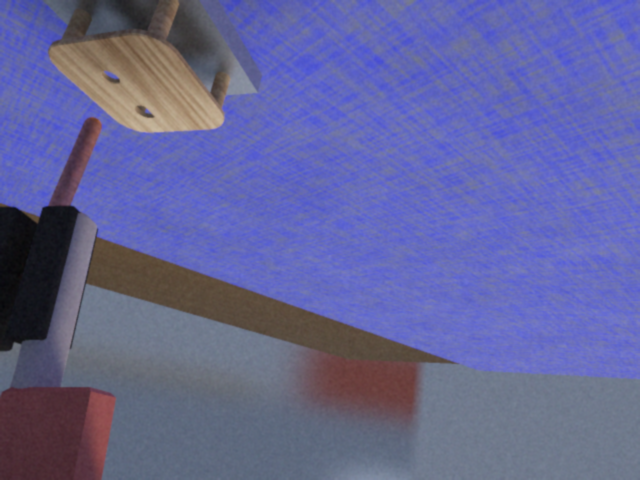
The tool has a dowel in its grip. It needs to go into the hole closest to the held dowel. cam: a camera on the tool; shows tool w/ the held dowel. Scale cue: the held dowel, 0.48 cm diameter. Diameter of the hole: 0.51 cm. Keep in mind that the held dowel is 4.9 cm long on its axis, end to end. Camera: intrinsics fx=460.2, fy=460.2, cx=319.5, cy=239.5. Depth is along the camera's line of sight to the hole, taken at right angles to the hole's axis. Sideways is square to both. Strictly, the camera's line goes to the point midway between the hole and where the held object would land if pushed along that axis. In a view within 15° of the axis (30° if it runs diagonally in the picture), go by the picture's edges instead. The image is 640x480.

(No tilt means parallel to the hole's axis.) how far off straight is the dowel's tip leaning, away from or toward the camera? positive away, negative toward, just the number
+4°
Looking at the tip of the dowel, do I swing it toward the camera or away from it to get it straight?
Toward
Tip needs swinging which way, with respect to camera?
Toward the camera.
